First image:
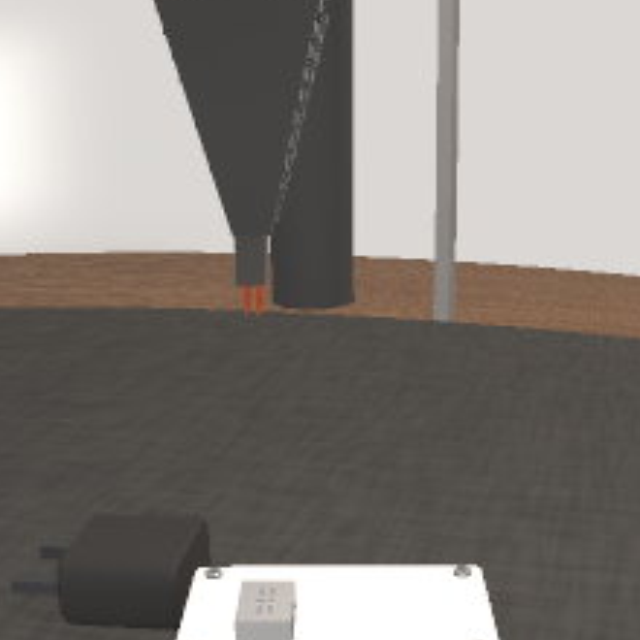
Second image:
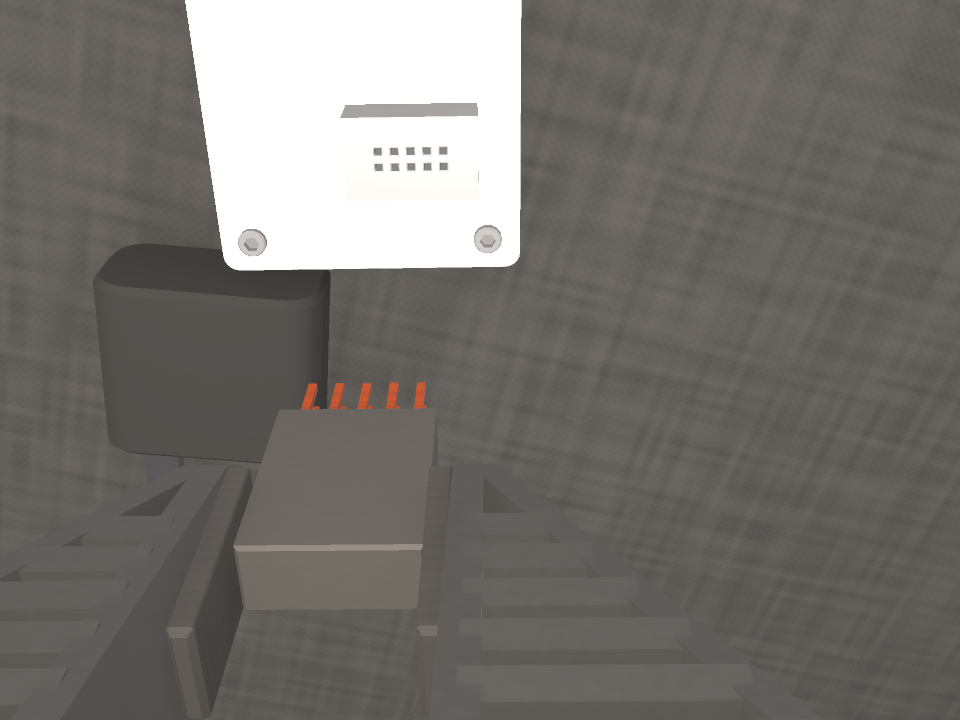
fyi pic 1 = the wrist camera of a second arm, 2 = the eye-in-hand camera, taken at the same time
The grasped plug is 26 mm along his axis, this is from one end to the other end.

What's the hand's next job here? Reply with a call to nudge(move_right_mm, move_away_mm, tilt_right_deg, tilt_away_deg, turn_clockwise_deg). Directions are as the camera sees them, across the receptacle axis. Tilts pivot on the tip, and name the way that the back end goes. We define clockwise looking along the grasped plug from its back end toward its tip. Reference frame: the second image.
nudge(0.0, 0.1, 1, 0, 0)
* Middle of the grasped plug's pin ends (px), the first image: (253, 309)
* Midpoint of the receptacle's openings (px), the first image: (265, 600)
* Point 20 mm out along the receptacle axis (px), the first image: (262, 525)
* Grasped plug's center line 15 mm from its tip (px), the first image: (252, 242)
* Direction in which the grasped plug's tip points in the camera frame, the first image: [0.00, 0.89, 0.46]
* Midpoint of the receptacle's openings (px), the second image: (410, 159)
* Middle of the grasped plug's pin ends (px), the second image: (368, 397)
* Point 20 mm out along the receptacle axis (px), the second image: (402, 205)
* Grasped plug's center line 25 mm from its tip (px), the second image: (333, 574)
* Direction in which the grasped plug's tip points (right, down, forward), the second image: [0.01, -0.48, 0.88]
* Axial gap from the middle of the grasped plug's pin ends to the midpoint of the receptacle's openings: 71.4 mm
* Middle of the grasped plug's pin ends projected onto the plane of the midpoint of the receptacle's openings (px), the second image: (410, 158)
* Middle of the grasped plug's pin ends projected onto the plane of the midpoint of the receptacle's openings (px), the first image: (266, 600)
